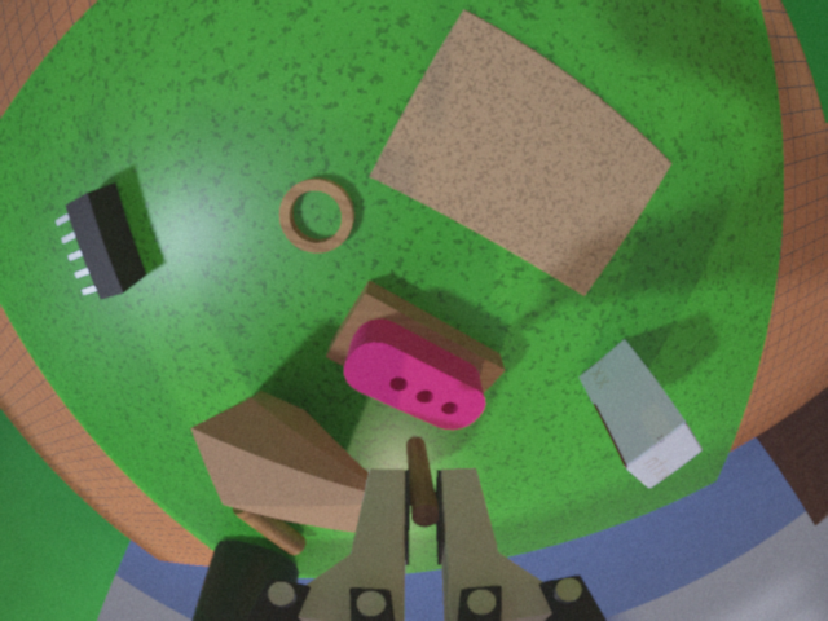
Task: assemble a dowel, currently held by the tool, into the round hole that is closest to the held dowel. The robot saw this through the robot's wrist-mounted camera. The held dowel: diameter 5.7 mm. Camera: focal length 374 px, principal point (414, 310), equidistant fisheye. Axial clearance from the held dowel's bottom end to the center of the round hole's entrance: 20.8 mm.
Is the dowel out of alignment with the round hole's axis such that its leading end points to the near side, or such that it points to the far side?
Far side

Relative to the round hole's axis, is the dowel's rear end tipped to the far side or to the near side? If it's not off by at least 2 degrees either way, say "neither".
Near side

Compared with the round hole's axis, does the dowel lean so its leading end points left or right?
Left

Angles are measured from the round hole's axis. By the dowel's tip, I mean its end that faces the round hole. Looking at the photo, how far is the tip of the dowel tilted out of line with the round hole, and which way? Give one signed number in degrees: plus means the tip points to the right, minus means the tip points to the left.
-3°
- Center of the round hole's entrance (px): (424, 396)
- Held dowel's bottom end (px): (415, 445)
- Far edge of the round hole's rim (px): (424, 403)
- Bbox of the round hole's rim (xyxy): [415, 390, 433, 403]
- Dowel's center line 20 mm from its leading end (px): (420, 476)
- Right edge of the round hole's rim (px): (433, 396)
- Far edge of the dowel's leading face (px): (416, 453)
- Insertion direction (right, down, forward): [0.00, -0.48, 0.88]
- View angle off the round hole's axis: 42 degrees
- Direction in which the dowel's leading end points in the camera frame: [-0.05, -0.05, 1.00]
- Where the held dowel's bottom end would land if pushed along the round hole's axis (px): (415, 398)
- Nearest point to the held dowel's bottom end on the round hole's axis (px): (426, 443)
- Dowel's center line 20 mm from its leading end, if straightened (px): (415, 502)
